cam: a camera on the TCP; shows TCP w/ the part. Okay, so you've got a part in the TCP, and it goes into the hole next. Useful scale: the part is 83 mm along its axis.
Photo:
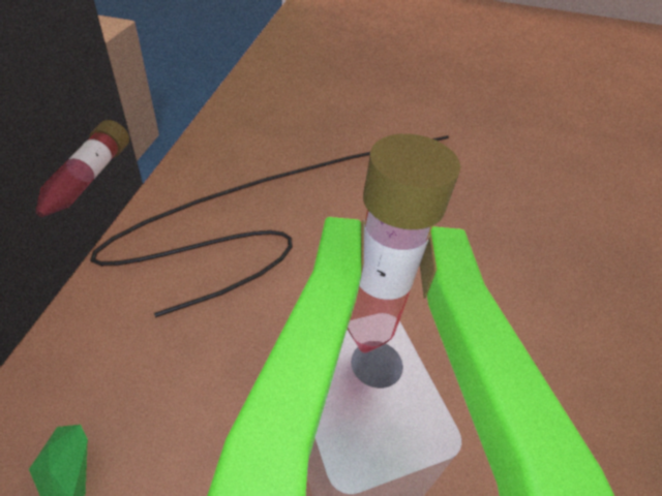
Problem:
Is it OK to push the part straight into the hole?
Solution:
Not yet. Move the part 6 mm right and 3 mm closer to the camera. Then push it straight in.
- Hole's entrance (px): (377, 363)
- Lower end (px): (364, 347)
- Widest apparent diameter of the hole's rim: 54 px
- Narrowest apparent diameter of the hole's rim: 46 px
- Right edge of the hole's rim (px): (402, 372)
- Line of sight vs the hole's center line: 31°
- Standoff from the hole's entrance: 3 mm
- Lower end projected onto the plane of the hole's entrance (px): (363, 352)
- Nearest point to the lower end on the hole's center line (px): (378, 358)
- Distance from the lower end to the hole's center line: 6 mm
